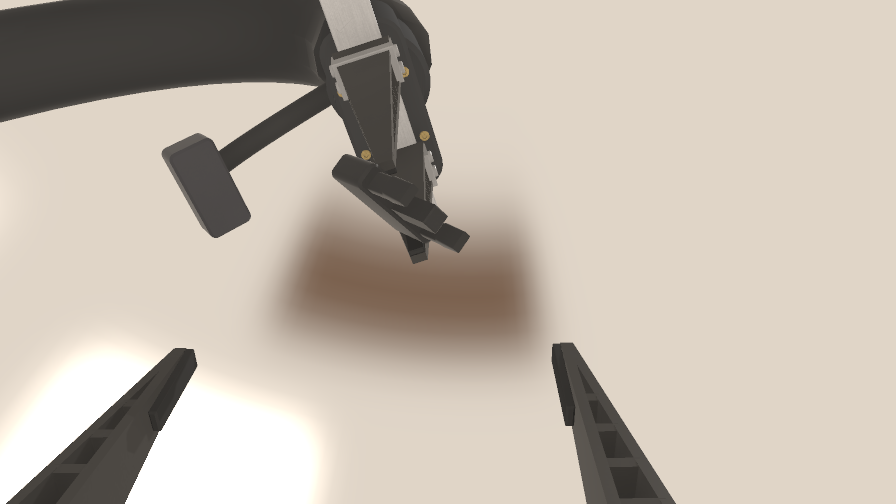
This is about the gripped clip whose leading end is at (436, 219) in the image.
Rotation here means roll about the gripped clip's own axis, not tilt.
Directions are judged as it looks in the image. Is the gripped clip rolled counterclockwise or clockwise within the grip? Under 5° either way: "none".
Counterclockwise
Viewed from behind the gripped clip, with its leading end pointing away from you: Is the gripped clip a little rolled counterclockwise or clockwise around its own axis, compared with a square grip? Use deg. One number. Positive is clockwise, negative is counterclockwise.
26.8
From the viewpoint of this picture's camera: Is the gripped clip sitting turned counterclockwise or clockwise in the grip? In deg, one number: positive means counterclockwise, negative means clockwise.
26.8
